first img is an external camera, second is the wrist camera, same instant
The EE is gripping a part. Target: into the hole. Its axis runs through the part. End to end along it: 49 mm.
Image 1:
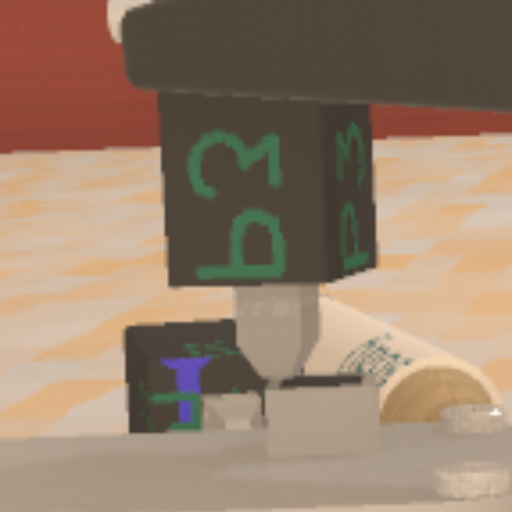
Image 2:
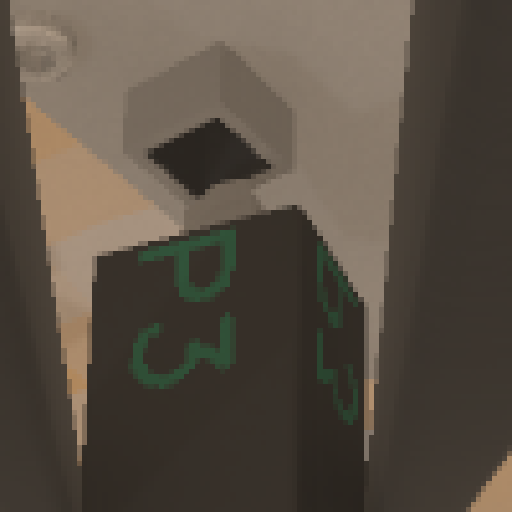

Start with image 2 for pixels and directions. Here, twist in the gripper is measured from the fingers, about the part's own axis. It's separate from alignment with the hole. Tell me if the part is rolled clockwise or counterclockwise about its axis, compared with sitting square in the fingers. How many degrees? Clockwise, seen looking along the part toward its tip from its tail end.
23° counterclockwise

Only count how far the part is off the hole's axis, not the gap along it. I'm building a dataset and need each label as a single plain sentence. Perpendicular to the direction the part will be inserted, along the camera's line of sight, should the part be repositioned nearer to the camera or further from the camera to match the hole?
It should be repositioned nearer to the camera.

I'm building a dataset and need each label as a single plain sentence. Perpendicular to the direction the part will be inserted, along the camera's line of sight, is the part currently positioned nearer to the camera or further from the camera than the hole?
It is positioned further from the camera.

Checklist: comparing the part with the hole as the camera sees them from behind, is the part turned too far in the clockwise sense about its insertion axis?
Yes

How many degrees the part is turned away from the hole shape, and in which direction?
13° clockwise

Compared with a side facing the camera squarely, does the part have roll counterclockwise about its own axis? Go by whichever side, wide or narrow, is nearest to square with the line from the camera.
yes
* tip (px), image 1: (280, 375)
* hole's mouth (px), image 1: (322, 380)
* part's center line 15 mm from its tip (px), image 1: (272, 221)
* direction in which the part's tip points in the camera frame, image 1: [0.04, 0.99, 0.14]
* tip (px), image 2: (235, 192)
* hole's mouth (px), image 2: (208, 160)
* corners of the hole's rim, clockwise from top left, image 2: (147, 154), (217, 118), (269, 167), (201, 200)
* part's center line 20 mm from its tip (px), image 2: (229, 388)
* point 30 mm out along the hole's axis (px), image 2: (202, 464)
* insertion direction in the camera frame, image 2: [0.01, -0.92, 0.40]
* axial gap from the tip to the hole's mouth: 0.6 mm
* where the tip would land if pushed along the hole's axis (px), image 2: (235, 186)
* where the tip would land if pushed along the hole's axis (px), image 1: (281, 382)

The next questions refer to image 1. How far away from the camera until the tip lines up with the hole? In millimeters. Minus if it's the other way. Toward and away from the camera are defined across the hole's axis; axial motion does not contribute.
-0.5
